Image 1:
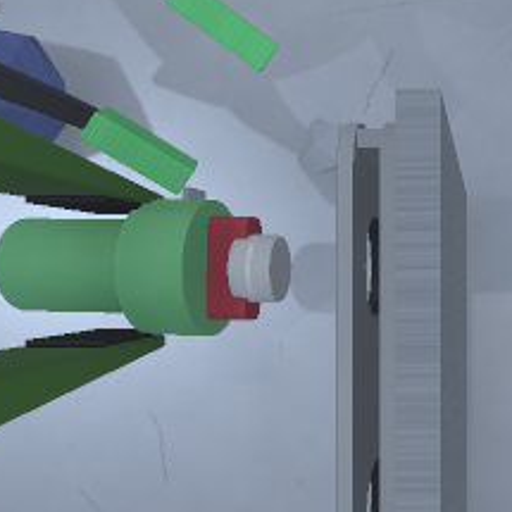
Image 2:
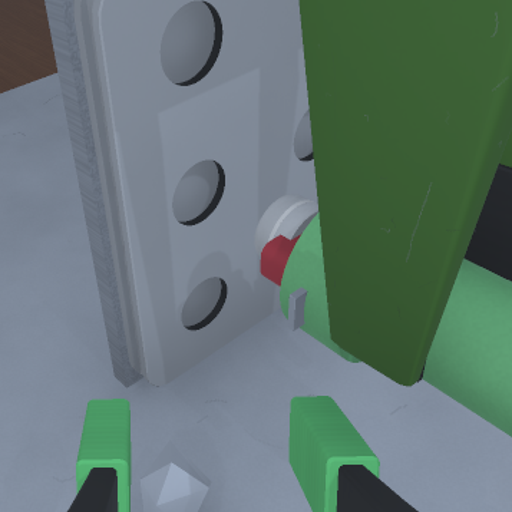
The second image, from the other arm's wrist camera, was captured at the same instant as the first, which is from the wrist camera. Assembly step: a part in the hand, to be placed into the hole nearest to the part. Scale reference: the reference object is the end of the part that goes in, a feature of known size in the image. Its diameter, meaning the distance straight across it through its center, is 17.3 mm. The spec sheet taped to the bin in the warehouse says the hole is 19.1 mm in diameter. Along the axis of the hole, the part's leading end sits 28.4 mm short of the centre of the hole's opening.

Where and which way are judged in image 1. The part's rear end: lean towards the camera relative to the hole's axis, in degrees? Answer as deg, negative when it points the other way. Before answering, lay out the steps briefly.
Tip at (280, 269)
50 mm back along its center line: (89, 265)
If it were straight, that would be at (89, 269)
The difference has a component of 0.0 px nearer to the camera
At about 2.53 px/mm, that's 0.0 / 2.53 = 0.0 mm
Its rear end leans asin(0.0 / 50) = 0° that way
Final answer: 0

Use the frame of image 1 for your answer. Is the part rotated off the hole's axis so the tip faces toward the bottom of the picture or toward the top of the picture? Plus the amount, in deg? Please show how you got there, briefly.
Tip at (280, 269)
50 mm back along its center line: (89, 265)
If it were straight, that would be at (89, 269)
The difference has a component of 3.5 px toward the top of the picture
At about 3.88 px/mm, that's 3.5 / 3.88 = 0.9 mm
Its rear end leans asin(0.9 / 50) = 1° that way, so its tip points toward the bottom of the picture
Final answer: 1 degree down

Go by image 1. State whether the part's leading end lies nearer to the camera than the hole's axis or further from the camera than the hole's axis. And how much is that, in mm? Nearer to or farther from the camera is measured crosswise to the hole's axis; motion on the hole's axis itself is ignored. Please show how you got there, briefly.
Image 1: tip at (280, 269), hole at (393, 267)
Image 2: tip at (279, 226), hole at (199, 193)
Let g be the gap along the axis, d the offset away from image 1's camera, and s the offset downward in image 1
s ≈ 0.3 mm
In image 1 it looks 28.6 mm out along the axis: 0.99 g - 0.15 d = 28.6
In image 2 it looks -2.5 mm across the axis (down is positive): 0.71 d - 0.7 s = -2.5
Solving: g = 28.4 mm, d = -3.2 mm
Final answer: 3.2 mm nearer
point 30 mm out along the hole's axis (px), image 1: (279, 267)
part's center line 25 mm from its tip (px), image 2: (365, 274)
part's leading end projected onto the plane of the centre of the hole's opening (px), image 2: (199, 182)
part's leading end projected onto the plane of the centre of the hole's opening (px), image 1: (391, 269)

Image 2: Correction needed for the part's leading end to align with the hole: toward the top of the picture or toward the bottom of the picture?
down
